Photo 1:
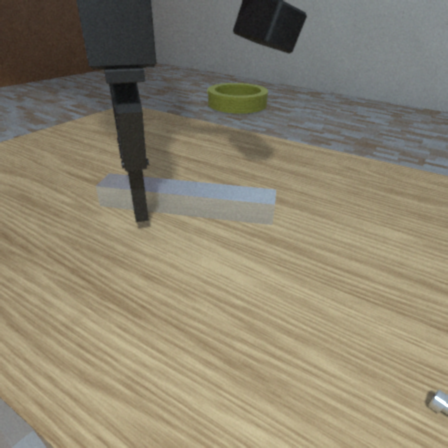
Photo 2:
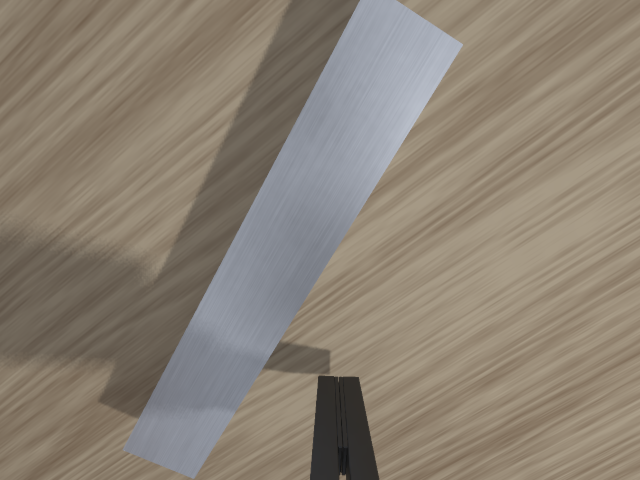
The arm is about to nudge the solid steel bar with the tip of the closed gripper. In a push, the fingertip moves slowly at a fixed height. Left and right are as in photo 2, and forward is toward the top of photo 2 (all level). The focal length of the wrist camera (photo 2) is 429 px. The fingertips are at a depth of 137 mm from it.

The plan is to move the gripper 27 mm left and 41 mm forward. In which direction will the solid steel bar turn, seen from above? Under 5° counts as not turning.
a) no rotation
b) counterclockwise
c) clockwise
c

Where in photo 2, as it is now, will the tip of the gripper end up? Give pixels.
(247, 272)

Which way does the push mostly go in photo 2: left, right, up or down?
up

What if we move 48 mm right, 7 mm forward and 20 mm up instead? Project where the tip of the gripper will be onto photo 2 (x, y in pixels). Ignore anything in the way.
(519, 418)

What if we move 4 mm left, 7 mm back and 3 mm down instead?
(324, 401)

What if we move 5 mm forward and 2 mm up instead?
(338, 381)

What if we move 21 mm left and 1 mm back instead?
(273, 391)
